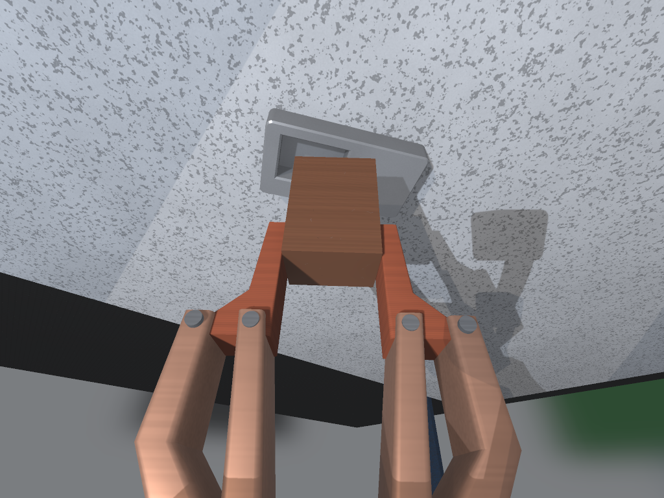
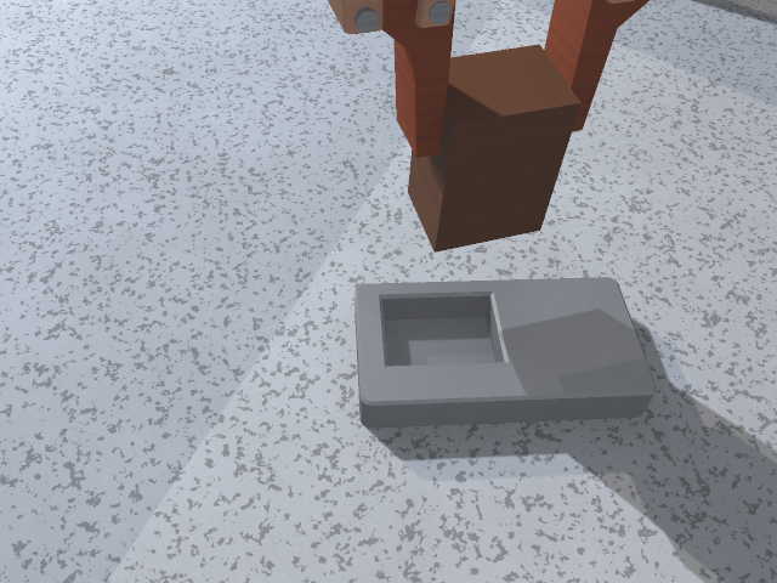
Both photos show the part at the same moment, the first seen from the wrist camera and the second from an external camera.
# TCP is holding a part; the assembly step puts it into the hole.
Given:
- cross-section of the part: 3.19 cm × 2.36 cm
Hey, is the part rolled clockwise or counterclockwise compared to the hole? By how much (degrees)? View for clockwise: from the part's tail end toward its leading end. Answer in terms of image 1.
Counterclockwise, 13 degrees

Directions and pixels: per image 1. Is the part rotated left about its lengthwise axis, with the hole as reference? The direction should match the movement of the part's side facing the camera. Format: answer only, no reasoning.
Yes

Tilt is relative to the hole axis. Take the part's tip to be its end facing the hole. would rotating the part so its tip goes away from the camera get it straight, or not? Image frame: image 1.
yes

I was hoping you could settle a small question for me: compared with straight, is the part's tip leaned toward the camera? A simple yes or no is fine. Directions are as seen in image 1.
Yes

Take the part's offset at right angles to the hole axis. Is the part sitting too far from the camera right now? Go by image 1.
No

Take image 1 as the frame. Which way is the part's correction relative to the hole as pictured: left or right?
Left

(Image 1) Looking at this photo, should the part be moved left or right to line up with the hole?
It should be moved left.
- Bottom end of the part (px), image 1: (334, 179)
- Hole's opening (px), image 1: (311, 165)
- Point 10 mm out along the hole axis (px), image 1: (310, 177)
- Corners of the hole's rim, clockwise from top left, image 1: (281, 136), (349, 152), (336, 190), (276, 177)
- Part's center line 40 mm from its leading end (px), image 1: (331, 259)
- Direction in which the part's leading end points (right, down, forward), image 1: [0.03, -0.83, 0.55]
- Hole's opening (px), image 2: (441, 327)
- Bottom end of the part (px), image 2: (473, 211)
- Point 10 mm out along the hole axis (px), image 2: (444, 305)
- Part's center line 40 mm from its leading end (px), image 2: (496, 97)
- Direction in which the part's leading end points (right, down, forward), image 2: [-0.05, 0.60, 0.80]
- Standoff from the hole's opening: 30.4 mm
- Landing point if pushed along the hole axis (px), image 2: (461, 283)
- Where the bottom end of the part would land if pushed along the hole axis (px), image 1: (335, 139)

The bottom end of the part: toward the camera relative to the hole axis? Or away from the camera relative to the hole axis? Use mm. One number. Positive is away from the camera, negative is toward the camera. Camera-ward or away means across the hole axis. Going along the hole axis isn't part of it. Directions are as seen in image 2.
19.3
